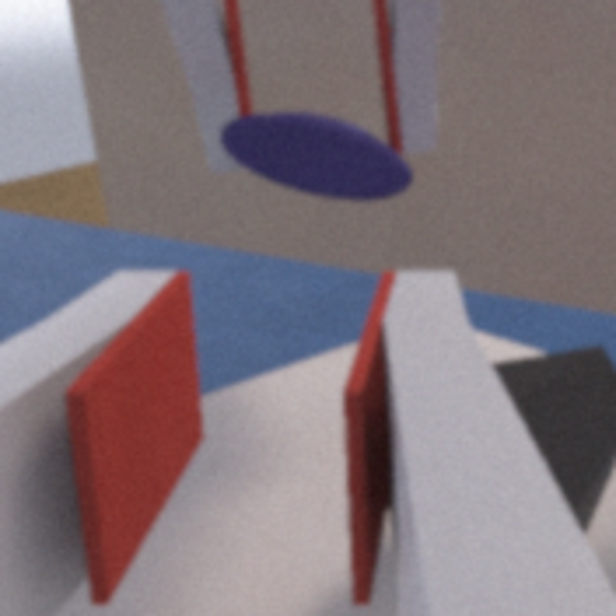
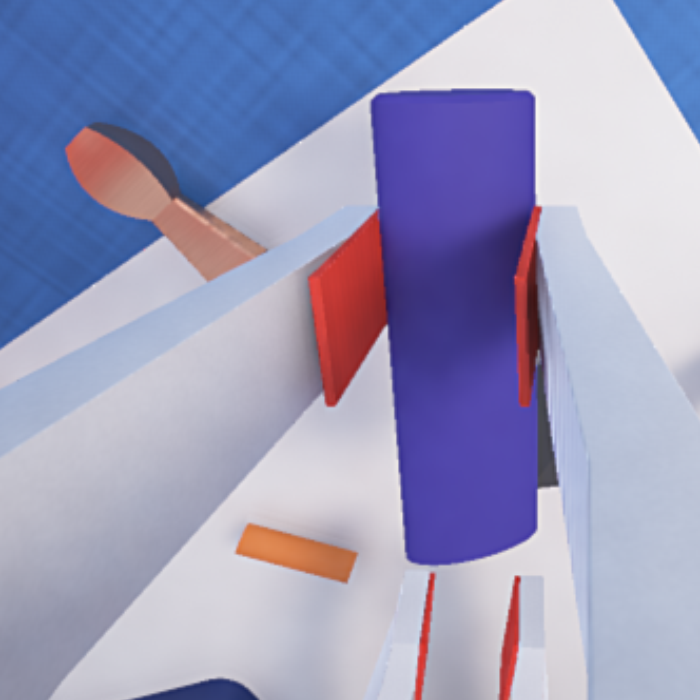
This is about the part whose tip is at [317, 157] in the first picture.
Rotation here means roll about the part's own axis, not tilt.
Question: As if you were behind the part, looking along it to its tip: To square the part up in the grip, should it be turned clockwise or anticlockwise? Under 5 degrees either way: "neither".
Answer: clockwise
